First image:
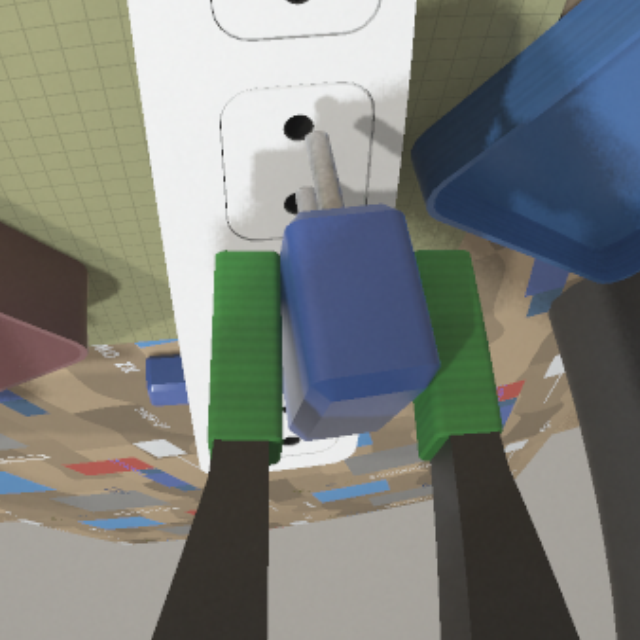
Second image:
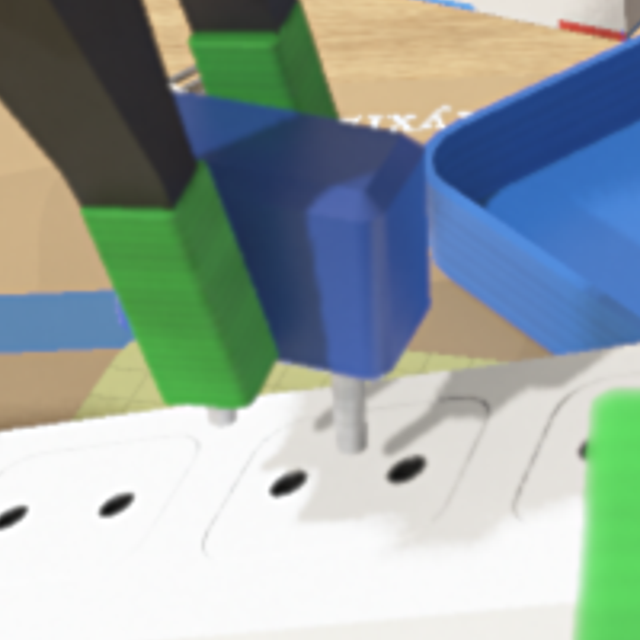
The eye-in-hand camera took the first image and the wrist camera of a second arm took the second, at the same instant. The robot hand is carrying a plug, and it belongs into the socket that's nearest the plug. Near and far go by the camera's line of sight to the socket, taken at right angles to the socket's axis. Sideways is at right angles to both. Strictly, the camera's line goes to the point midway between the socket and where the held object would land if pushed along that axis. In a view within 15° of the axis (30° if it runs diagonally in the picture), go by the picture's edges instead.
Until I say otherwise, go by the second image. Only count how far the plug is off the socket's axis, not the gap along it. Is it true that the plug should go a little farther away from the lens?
No
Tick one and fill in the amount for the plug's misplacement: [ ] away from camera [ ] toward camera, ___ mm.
Away from camera, 4.5 mm
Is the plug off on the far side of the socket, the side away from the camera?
Yes
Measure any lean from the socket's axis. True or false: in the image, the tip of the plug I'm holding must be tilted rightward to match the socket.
True
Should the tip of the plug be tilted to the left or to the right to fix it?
The tip should be tilted to the right.
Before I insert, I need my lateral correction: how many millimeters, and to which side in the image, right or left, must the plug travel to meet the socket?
4.3 mm, right
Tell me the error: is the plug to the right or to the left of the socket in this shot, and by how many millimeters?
To the left, 4.3 millimeters
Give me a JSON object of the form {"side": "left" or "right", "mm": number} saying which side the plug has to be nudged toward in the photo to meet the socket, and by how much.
{"side": "right", "mm": 4.3}
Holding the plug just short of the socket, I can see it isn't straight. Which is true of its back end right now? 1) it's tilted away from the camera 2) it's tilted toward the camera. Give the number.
2
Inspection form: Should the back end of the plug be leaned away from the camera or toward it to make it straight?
The back end should be leaned 13° away from the camera.
